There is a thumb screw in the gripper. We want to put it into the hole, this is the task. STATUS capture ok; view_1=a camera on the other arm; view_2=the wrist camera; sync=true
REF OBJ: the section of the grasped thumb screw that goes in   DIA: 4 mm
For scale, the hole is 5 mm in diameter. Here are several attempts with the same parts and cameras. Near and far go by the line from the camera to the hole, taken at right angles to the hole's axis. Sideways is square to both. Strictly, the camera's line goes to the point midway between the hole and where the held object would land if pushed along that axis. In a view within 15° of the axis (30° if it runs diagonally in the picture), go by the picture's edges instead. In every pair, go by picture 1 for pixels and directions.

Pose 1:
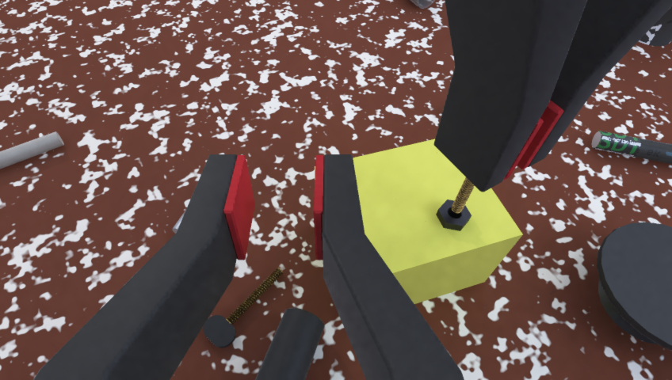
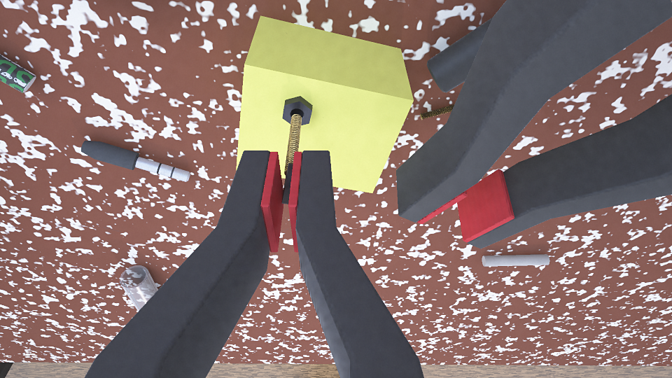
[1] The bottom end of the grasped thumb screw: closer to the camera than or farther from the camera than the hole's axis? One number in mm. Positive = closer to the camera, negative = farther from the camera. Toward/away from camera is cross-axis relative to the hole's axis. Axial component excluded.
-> 0.0

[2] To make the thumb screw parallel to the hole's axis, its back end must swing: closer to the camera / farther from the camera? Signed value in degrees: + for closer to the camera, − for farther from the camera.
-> 0

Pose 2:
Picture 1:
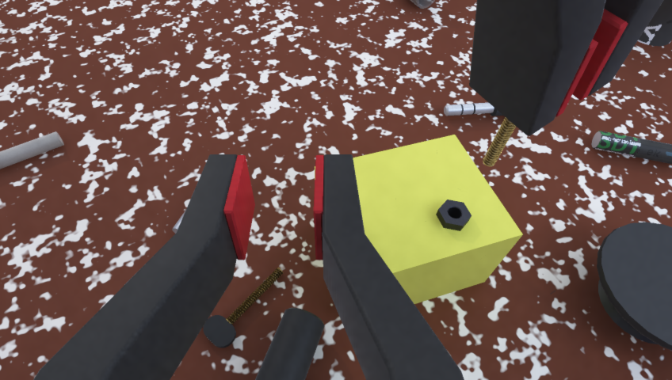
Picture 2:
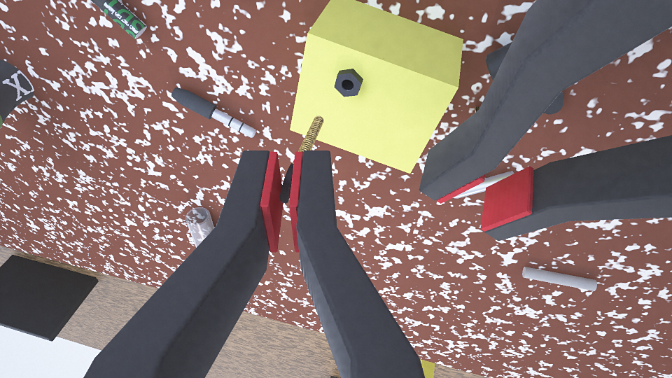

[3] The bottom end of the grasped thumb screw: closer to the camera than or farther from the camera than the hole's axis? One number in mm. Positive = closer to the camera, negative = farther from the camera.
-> -4.0

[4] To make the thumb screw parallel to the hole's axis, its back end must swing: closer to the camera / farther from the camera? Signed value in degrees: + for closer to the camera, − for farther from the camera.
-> -2

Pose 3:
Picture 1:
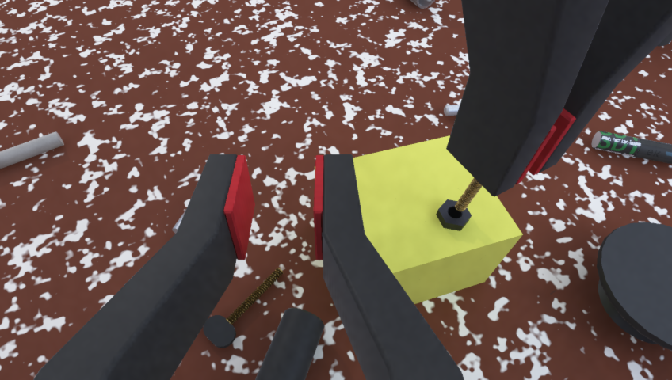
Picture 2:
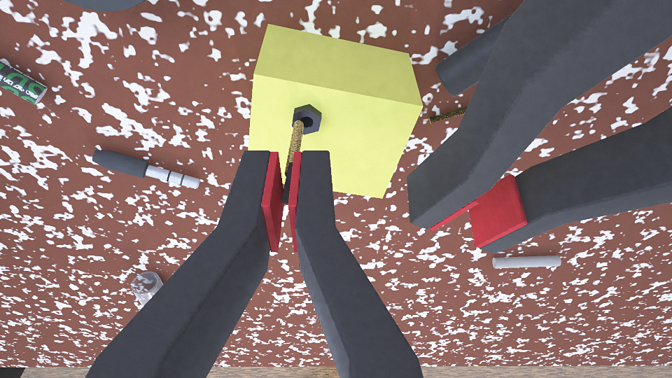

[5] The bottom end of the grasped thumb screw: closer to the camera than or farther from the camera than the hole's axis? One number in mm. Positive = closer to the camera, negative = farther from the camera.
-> -2.9

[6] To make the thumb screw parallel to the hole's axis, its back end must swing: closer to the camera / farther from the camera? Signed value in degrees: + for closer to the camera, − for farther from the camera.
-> -1

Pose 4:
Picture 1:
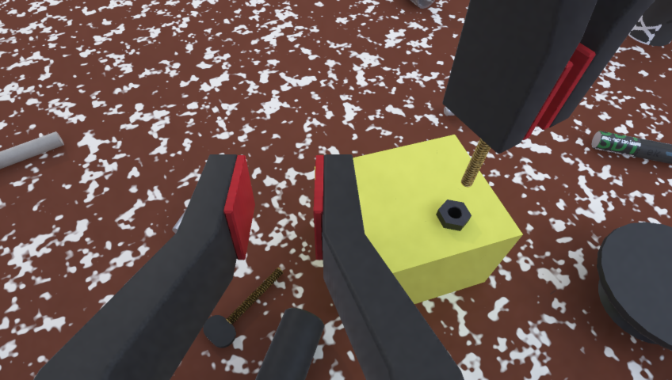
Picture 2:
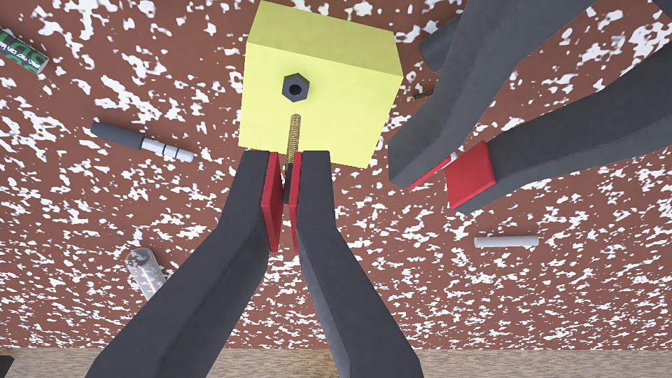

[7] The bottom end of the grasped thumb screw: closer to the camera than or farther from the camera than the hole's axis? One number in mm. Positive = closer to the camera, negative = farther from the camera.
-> +1.3

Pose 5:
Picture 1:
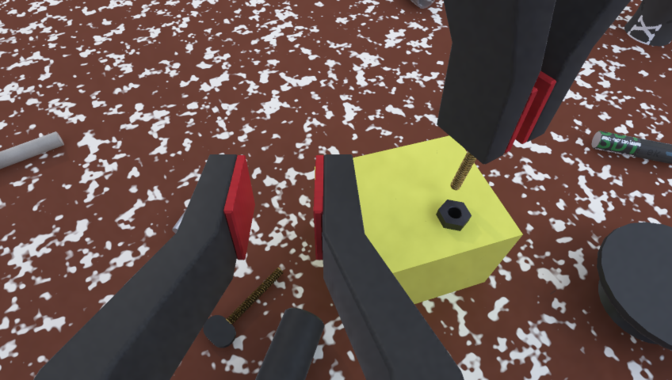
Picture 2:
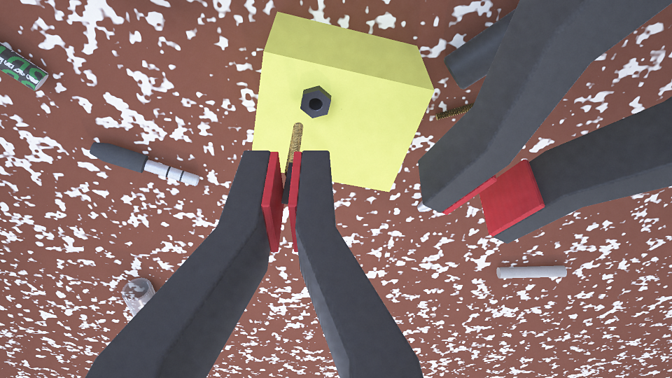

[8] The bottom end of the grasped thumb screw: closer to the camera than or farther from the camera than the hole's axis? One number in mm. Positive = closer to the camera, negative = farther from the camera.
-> -10.1

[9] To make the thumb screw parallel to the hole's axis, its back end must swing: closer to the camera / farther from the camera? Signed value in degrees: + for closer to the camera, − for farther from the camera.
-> -1

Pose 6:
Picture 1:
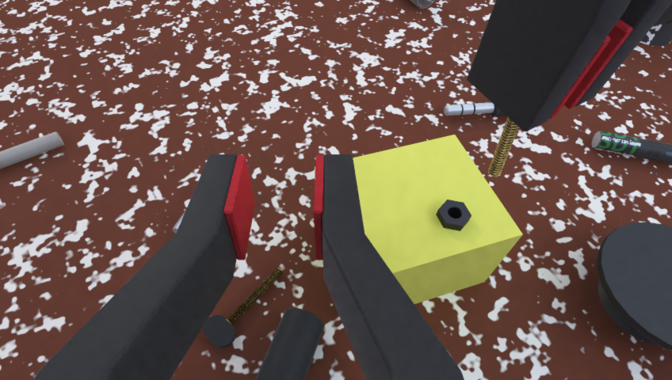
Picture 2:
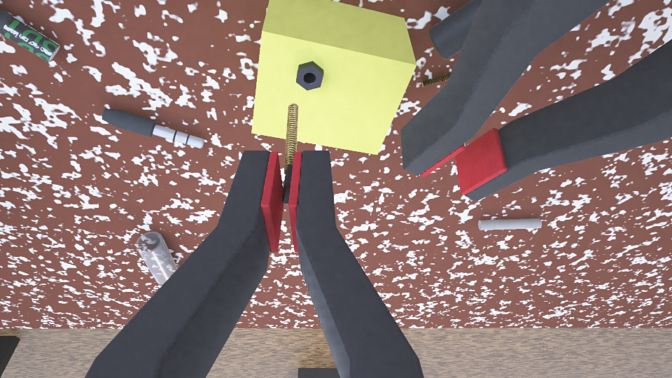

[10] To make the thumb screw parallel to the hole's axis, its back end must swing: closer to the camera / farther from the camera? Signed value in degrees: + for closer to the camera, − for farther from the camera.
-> +2
